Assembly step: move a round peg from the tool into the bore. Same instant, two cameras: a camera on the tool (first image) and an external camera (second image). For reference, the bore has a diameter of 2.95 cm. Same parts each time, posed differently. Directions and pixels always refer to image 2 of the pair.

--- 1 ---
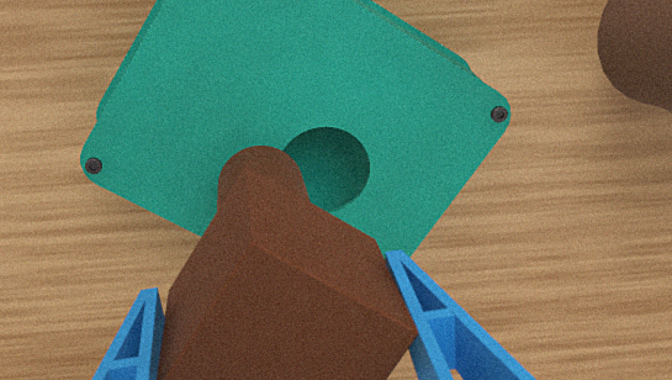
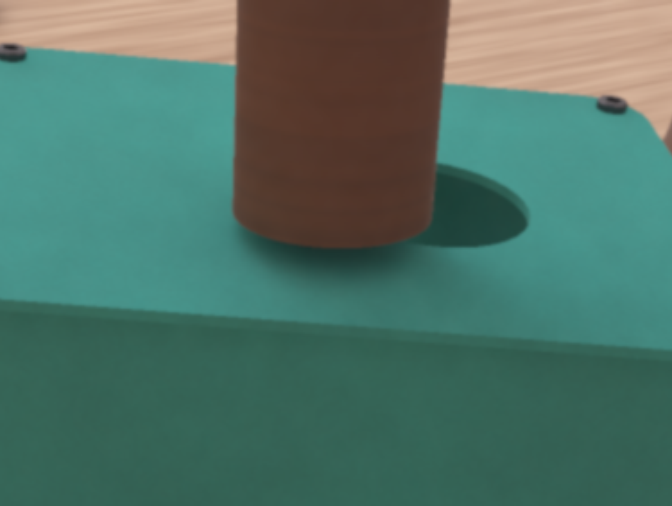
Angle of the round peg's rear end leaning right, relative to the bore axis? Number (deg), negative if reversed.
-5
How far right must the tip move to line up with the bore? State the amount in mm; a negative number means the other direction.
13
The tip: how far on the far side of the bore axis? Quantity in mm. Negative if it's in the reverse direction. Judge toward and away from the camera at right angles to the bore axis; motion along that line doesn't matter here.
-16
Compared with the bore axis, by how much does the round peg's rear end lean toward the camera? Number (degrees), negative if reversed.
-4
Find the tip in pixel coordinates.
(331, 212)

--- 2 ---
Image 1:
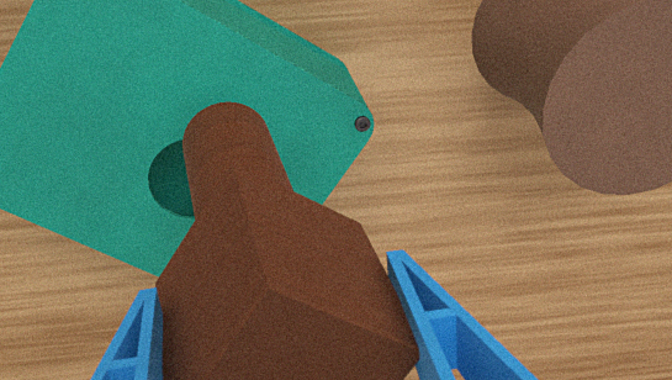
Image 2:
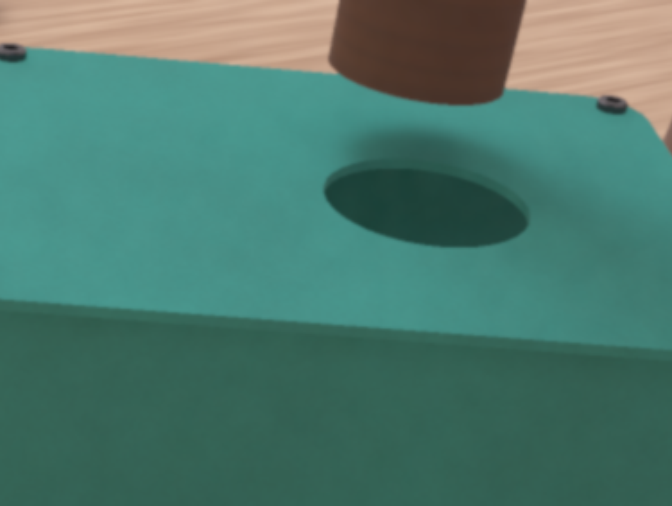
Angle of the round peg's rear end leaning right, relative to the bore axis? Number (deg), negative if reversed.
2
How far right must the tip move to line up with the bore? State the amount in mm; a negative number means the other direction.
5
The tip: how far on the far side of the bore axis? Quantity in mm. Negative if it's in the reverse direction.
20
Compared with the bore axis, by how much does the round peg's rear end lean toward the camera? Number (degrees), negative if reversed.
-3
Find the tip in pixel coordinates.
(415, 73)

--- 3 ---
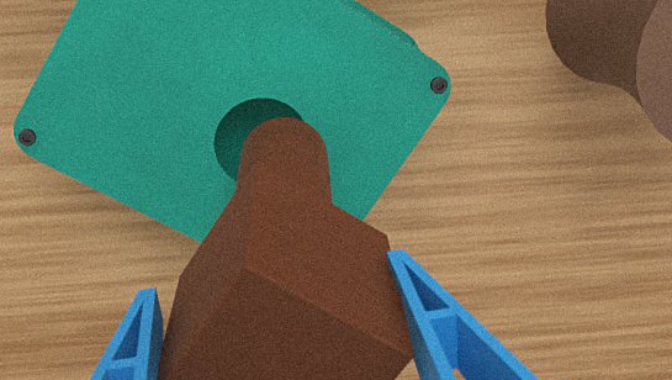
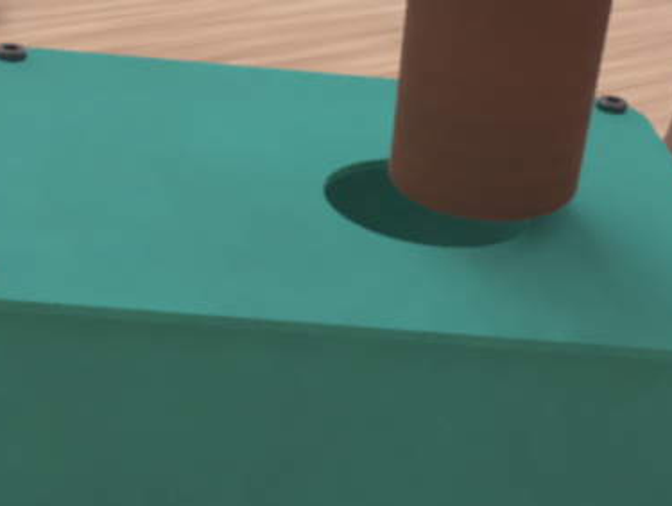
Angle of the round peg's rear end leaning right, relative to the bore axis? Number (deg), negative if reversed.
-3
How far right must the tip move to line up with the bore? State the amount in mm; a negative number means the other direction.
-7
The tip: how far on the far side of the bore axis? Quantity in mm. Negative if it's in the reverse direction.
2
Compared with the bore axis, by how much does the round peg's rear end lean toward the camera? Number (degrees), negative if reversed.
5
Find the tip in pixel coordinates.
(482, 175)
